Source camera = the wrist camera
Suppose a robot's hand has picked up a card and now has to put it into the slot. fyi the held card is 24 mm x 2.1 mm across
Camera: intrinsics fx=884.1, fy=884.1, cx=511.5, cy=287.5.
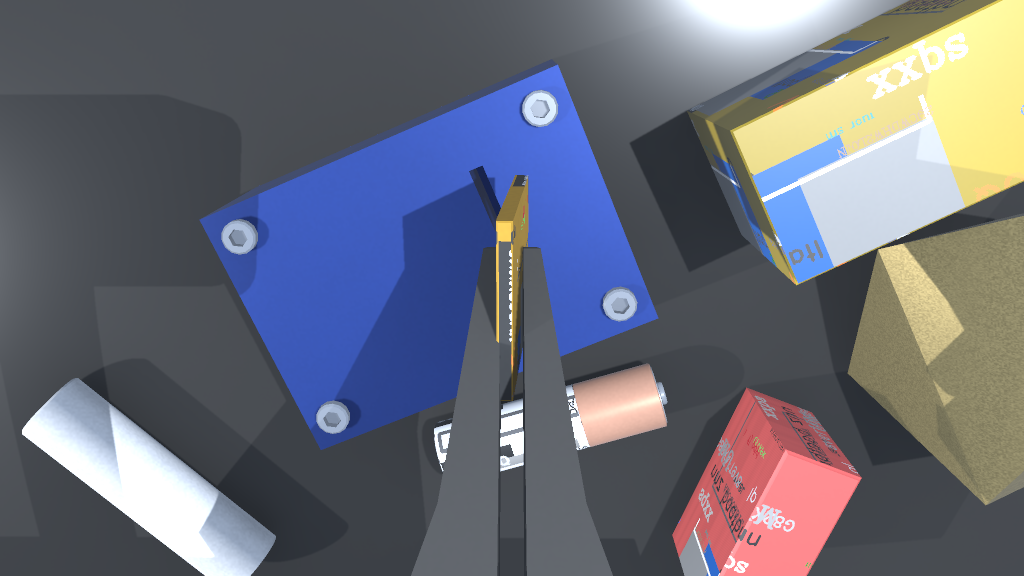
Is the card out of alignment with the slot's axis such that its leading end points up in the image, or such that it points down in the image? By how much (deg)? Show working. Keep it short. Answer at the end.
Leading end at (521, 249)
30 mm back along its center line: (505, 309)
If it were straight, that would be at (521, 304)
The difference has a component of 5.4 px down in the image
At about 7.46 px/mm, that's 5.4 / 7.46 = 0.7 mm
Its rear end leans asin(0.7 / 30) = 1° that way, so its leading end points up in the image
So: Up, 1 degree
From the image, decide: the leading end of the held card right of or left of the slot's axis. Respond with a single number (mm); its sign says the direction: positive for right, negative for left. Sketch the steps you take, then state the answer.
Leading end at (521, 249), slot at (503, 231)
Gap along the axis ≈ 15.8 mm
Pushed straight in, it lands at (521, 228)
Its miss has a component of 18.6 px right
Scale that way ≈ 5.63 px/mm
Offset = 18.6 / 5.63 = 3.3 mm
So: 3.3
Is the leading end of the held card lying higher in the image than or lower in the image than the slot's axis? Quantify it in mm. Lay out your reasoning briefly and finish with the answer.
Leading end at (521, 249), slot at (503, 231)
Gap along the axis ≈ 15.8 mm
Pushed straight in, it lands at (521, 228)
Its miss has a component of 3.3 px up in the image
Scale that way ≈ 5.51 px/mm
Offset = 3.3 / 5.51 = 0.6 mm
So: Higher, 0.6 mm
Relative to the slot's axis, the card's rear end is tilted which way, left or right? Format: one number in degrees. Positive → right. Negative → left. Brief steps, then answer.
Leading end at (521, 249)
30 mm back along its center line: (505, 309)
If it were straight, that would be at (521, 304)
The difference has a component of 15.5 px left
At about 7.81 px/mm, that's 15.5 / 7.81 = 2.0 mm
Its rear end leans asin(2.0 / 30) = 4° that way, so its leading end points right
So: -4
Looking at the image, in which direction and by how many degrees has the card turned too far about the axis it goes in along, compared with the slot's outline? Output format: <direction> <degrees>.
clockwise 23
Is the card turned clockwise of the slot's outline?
Yes.
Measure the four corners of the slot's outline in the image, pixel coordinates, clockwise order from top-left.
(468, 171), (482, 165), (536, 290), (523, 295)
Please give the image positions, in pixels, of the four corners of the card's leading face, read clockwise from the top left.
(515, 174), (528, 175), (527, 319), (515, 319)
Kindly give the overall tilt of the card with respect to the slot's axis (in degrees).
4 degrees
